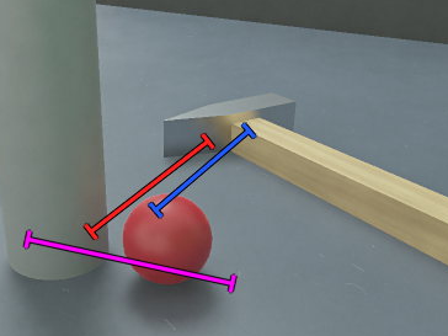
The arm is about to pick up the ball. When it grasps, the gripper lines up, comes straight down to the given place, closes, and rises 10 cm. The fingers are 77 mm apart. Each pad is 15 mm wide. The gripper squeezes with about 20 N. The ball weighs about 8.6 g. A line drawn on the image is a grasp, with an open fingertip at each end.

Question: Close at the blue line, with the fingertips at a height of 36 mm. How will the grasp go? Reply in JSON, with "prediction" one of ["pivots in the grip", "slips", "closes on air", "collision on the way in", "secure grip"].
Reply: {"prediction": "closes on air"}
